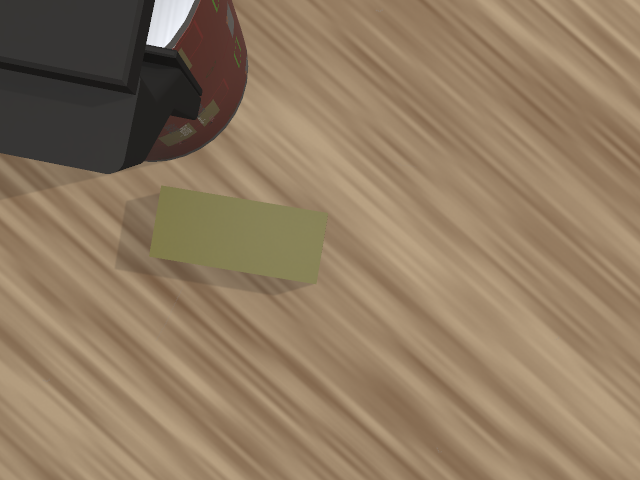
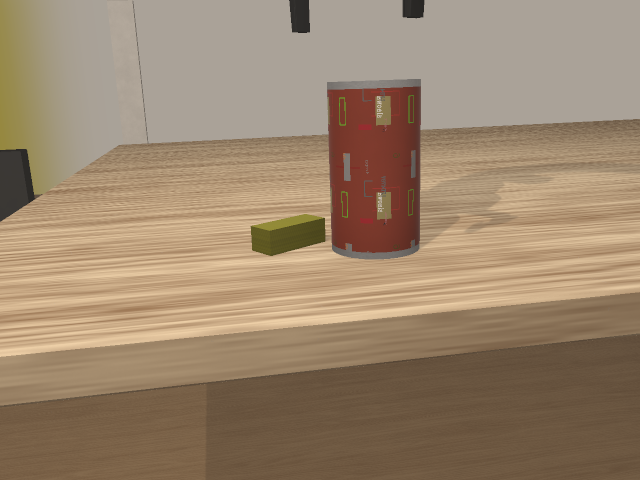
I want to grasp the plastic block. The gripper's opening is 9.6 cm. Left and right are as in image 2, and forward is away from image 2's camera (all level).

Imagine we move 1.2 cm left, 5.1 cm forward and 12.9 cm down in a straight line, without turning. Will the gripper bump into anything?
Yes.
